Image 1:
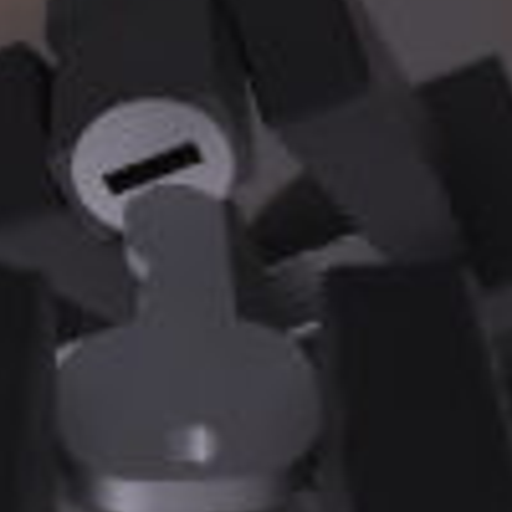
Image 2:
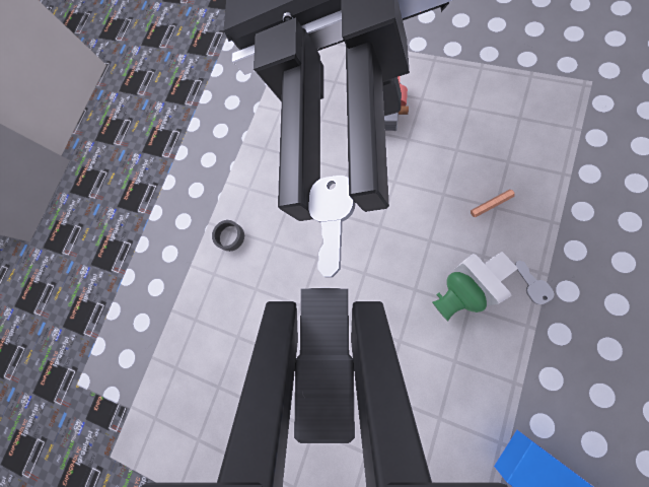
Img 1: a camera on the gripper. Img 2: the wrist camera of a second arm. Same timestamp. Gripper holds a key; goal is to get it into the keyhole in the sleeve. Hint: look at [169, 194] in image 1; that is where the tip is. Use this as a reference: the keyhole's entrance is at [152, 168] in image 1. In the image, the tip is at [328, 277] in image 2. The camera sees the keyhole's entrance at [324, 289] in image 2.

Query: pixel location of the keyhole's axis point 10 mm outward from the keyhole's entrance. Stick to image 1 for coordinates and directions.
[154, 231]
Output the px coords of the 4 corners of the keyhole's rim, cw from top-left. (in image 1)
[101, 175], [193, 139], [204, 160], [112, 196]
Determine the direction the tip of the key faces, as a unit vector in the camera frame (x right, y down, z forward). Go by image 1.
[-0.06, -0.40, 0.91]
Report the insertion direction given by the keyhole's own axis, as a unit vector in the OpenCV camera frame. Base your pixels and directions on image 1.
[-0.04, -0.47, 0.88]
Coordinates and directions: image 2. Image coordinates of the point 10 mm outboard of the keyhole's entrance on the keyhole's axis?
[324, 263]
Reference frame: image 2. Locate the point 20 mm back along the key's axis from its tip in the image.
[330, 226]
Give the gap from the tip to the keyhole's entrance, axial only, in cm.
0.5
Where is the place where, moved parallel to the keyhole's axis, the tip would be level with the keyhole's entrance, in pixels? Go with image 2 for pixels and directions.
[328, 289]
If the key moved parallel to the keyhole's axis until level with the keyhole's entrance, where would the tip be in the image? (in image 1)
[169, 165]
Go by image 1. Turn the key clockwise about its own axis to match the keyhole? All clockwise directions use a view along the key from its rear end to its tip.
No
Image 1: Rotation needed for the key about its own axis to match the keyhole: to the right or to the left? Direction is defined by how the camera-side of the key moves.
Left
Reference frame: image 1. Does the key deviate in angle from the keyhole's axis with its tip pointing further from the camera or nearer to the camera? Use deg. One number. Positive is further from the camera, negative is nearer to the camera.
4
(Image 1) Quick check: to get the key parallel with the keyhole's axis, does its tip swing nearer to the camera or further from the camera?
Nearer
